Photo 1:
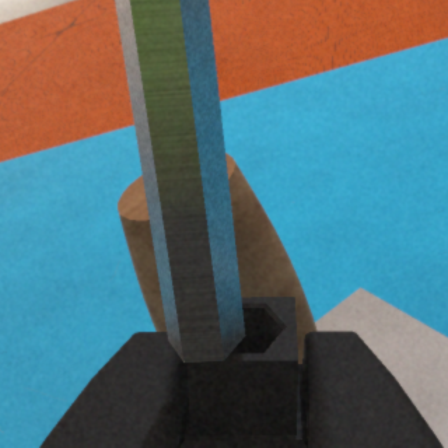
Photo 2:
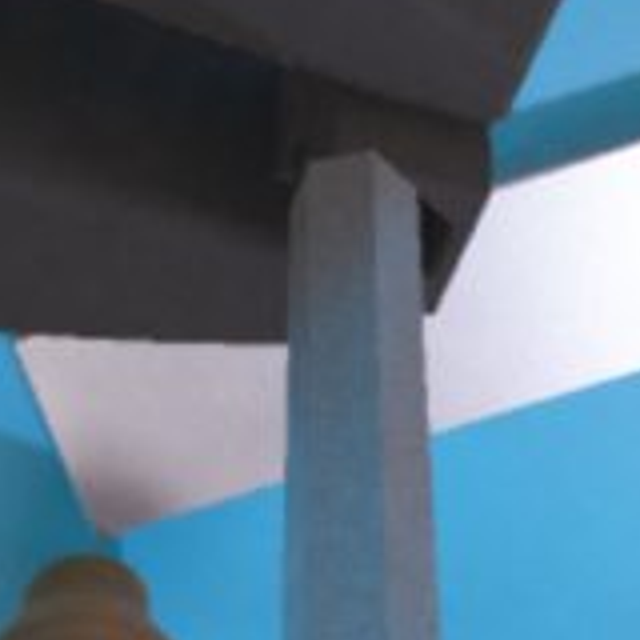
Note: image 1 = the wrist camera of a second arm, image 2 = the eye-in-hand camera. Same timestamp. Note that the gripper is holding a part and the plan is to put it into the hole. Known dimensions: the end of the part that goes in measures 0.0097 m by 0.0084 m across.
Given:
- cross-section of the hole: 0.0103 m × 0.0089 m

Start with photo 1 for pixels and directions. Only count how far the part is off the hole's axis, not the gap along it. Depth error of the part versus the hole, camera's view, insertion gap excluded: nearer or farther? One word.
nearer
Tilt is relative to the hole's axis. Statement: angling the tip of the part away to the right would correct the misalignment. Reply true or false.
false
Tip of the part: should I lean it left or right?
Left.
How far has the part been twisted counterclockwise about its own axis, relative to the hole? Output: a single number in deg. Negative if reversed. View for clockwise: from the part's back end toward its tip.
0
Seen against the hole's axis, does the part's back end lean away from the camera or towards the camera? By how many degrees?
Away, 1 degree
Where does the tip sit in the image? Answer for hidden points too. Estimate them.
(207, 341)
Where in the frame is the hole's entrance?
(244, 327)
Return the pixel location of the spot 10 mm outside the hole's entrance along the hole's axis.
(243, 263)
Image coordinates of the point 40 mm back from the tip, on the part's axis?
(166, 37)
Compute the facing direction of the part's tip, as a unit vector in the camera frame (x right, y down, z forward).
[0.07, 0.92, 0.38]
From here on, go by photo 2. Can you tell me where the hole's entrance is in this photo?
(387, 238)
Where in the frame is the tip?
(352, 195)
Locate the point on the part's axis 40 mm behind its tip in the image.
(359, 600)
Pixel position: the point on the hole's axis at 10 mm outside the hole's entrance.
(384, 331)
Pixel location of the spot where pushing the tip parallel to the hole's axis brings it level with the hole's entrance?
(353, 185)
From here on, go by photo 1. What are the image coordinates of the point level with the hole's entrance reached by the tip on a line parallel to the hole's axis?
(207, 349)
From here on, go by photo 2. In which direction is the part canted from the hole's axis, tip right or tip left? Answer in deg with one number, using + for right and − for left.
-2
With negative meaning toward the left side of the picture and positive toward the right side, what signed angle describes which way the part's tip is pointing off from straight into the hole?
-2°
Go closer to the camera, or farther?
Farther.
